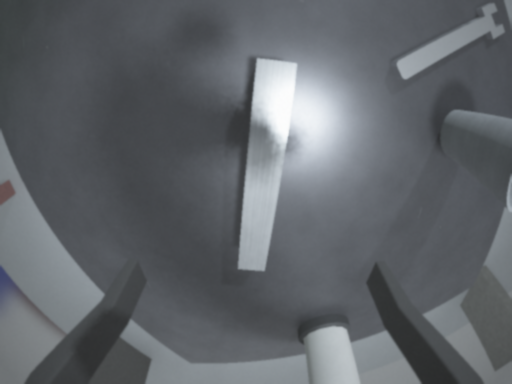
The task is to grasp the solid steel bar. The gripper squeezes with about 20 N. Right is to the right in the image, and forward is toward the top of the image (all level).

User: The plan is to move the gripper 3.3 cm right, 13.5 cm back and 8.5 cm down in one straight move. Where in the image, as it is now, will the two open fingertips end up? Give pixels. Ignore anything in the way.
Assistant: (241, 298) and (330, 295)

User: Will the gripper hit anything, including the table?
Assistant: No.

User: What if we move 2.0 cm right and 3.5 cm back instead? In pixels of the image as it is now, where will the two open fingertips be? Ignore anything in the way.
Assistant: (200, 319) and (379, 310)

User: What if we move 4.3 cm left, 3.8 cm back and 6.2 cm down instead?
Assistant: (139, 241) and (265, 247)

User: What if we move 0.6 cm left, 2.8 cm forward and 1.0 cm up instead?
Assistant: (93, 231) and (390, 237)

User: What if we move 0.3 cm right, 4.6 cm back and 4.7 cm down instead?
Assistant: (190, 268) and (329, 269)

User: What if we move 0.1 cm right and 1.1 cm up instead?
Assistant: (134, 290) and (380, 291)

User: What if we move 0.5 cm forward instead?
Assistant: (138, 262) and (374, 264)

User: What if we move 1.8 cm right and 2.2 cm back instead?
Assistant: (190, 305) and (385, 297)

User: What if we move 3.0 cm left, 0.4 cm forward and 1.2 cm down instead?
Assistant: (100, 241) and (299, 252)
